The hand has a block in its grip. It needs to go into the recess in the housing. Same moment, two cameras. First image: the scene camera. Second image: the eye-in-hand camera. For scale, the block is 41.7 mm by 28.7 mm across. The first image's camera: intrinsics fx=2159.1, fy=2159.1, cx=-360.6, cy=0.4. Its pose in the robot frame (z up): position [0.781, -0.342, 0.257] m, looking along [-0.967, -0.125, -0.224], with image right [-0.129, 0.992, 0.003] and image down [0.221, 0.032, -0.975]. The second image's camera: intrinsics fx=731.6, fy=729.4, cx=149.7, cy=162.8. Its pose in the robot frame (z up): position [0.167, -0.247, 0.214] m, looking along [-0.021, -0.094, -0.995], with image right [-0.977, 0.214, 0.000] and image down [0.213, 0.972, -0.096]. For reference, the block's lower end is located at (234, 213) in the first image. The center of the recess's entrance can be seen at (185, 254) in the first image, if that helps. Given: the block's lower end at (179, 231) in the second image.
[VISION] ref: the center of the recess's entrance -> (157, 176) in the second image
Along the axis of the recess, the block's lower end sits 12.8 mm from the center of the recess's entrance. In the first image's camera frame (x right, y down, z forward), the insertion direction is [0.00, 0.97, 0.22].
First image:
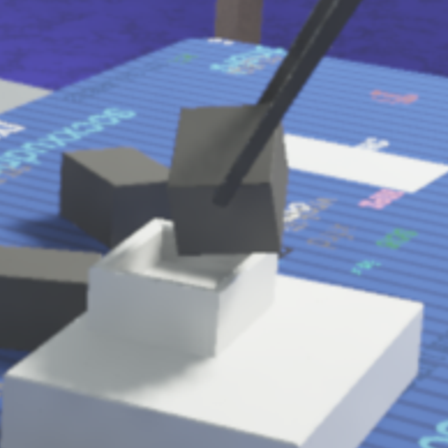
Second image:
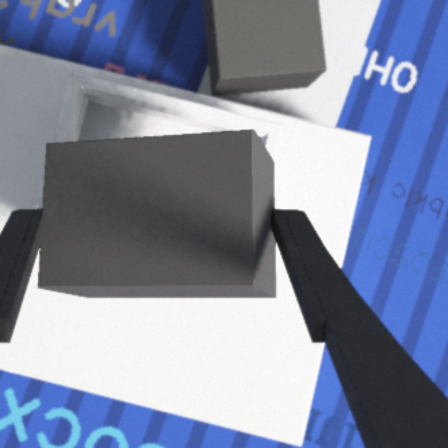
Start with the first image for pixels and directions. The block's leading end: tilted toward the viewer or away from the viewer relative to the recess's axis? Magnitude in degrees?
Away, 18°
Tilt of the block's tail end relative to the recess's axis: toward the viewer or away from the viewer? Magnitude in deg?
Toward, 18°
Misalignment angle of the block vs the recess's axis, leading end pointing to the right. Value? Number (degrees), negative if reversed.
10
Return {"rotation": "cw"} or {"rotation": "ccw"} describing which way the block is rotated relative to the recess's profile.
{"rotation": "ccw"}
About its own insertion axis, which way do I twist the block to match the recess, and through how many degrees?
Clockwise, through 14 degrees.
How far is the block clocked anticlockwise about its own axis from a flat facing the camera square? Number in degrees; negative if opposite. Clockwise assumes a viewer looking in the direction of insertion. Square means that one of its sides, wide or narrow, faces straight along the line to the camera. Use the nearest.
-9
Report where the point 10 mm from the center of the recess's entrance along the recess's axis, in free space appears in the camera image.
(187, 221)
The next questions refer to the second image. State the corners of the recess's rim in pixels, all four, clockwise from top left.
(84, 92), (262, 136), (232, 262), (51, 216)
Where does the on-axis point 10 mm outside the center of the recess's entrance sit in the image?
(157, 172)
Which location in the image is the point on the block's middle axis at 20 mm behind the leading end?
(150, 214)
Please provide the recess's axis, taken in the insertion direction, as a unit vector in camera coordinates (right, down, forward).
[0.00, 0.10, 1.00]
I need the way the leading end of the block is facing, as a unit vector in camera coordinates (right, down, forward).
[0.31, 0.25, 0.92]
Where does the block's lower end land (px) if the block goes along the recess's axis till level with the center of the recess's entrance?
(176, 231)
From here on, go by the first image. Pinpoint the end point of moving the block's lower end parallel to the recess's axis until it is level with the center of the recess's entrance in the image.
(232, 254)
